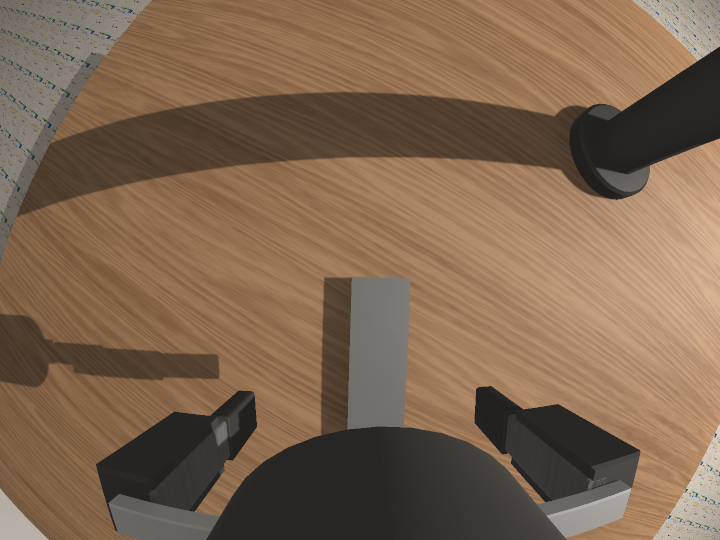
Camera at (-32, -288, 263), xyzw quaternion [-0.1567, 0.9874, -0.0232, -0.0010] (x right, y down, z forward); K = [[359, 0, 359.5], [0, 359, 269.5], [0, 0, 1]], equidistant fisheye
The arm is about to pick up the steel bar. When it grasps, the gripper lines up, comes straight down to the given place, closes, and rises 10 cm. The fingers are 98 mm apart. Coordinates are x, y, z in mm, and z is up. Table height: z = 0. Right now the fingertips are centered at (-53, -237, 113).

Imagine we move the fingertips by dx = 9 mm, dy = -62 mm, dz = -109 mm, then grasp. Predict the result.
It swings in the fingers, since they grip too far from its center of mass.

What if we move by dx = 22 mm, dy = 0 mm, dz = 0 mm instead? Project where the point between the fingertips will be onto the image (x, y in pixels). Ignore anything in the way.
(317, 397)

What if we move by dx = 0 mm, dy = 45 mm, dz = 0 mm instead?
(336, 492)
